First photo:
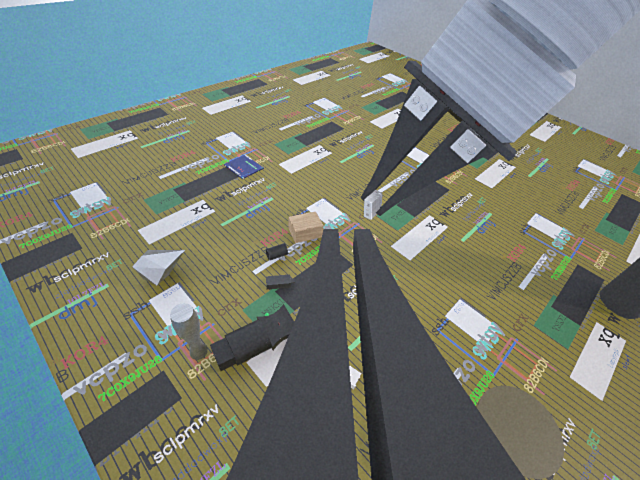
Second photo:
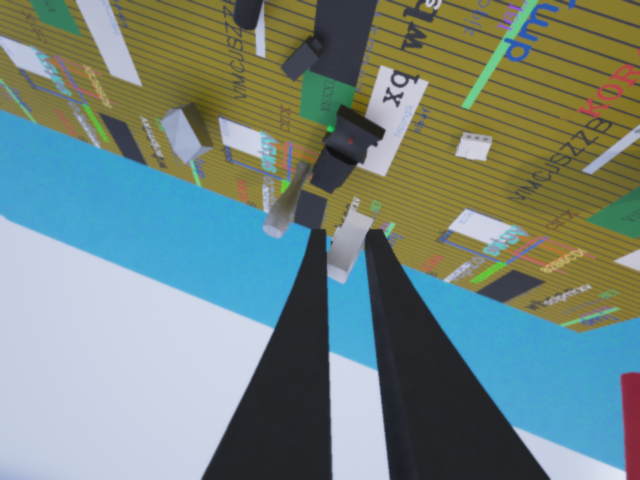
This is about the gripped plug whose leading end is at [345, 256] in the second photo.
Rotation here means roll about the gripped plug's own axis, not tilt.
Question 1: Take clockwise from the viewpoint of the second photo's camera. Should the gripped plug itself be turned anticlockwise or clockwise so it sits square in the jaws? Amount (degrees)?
anticlockwise, 27°
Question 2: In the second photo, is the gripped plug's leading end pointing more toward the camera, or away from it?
away
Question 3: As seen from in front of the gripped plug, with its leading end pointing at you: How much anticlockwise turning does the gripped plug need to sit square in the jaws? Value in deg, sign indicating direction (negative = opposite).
-27
